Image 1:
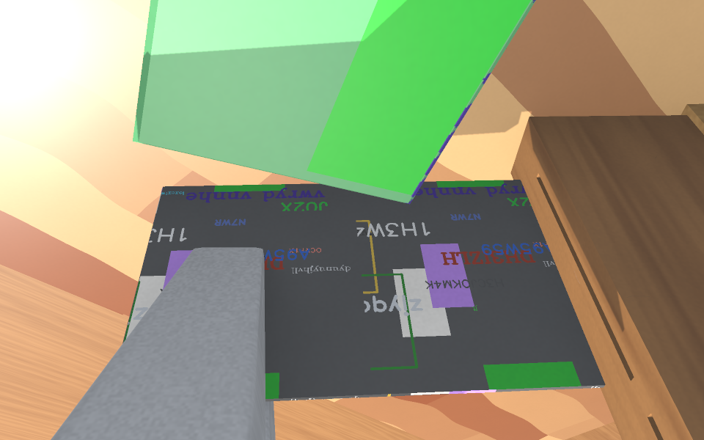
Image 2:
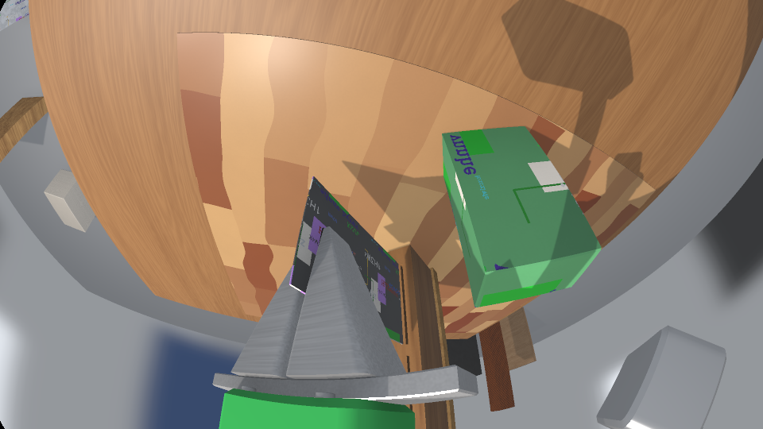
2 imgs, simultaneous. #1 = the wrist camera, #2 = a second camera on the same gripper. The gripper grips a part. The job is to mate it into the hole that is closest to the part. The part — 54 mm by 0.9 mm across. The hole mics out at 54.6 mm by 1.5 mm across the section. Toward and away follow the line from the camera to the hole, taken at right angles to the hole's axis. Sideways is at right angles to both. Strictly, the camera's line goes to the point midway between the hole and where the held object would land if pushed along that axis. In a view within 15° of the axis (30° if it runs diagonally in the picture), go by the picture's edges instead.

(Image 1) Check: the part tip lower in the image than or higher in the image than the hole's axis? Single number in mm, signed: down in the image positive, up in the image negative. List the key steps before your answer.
Tip at (556, 267), hole at (577, 260)
Gap along the axis ≈ 4.8 mm
Pushed straight in, it lands at (578, 266)
Its miss has a component of 5.8 px down in the image
Scale that way ≈ 4.76 px/mm
Offset = 5.8 / 4.76 = 1.2 mm
Answer: 1.2

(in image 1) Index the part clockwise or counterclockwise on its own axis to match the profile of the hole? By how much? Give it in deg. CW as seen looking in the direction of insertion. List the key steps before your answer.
Across its tip, its midline runs from (522, 184) to (602, 379)
Matched to the hole, that would run from (522, 184) to (602, 379)
So it's rolled about 0°
Answer: 0°

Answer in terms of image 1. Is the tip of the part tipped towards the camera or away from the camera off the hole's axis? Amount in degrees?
Towards, 1°

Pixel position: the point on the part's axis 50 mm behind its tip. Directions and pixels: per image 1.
(318, 273)

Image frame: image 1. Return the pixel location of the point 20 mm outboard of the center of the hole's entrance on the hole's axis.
(484, 263)

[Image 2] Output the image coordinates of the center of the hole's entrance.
(404, 302)

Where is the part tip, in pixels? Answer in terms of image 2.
(400, 301)

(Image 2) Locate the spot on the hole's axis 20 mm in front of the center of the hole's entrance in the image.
(389, 290)

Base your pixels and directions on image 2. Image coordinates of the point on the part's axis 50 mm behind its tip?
(353, 264)

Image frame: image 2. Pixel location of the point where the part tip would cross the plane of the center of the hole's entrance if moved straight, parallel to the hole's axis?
(403, 304)
